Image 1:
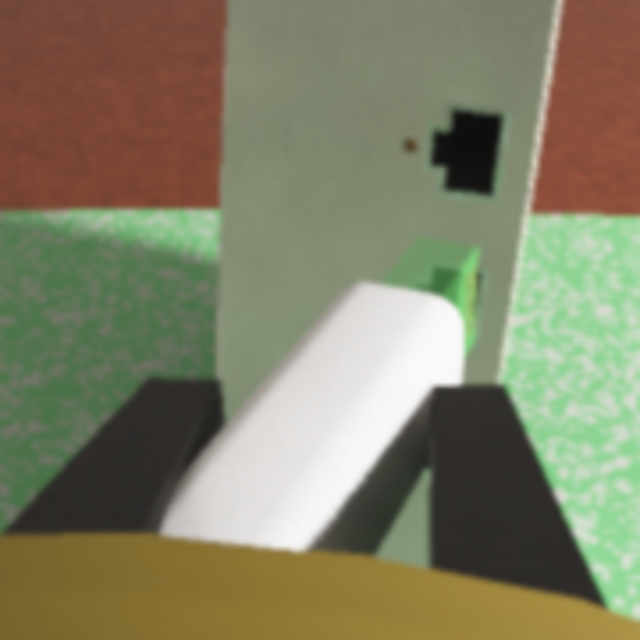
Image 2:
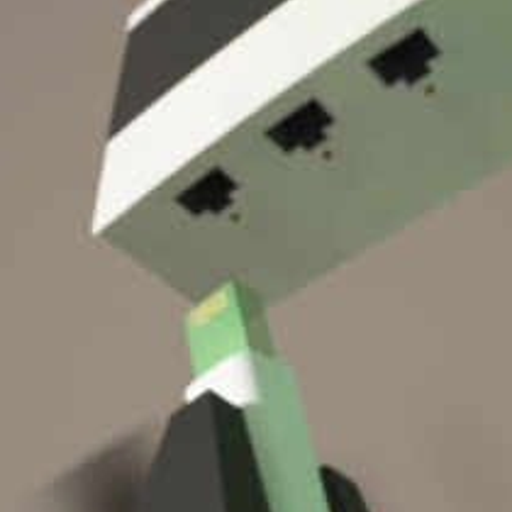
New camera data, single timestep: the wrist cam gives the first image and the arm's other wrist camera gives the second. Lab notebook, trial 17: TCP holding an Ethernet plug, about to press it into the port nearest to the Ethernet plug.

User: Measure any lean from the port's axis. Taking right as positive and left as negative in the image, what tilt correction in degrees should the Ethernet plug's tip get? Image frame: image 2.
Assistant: 10.1°
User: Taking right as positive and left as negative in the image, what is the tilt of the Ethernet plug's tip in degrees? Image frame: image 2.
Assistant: -10.1°
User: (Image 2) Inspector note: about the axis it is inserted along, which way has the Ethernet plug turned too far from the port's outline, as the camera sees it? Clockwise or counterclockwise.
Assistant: counterclockwise
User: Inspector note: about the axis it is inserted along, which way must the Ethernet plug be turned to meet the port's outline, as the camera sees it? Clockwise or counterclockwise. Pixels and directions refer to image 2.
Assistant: clockwise
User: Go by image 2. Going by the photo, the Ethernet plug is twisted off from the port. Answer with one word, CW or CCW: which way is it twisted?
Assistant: CCW
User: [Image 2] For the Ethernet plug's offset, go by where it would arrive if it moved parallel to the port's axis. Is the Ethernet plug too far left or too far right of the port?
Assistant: right
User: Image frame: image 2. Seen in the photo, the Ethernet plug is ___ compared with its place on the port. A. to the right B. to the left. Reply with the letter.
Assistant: A
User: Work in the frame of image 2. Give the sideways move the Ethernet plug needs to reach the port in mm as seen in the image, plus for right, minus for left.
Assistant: -3 mm
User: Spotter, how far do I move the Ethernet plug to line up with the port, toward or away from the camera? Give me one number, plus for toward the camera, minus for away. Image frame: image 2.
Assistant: -2 mm
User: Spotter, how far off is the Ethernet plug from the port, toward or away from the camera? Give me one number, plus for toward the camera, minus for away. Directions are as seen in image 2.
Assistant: +2 mm
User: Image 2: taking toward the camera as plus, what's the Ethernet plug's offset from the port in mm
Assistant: +2 mm
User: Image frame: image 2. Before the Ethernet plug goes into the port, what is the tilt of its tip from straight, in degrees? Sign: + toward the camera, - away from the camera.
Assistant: +9.8°
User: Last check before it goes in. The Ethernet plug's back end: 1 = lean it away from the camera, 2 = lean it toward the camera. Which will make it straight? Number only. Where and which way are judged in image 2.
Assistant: 2
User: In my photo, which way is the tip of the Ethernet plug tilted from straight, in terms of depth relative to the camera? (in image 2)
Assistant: Toward the camera
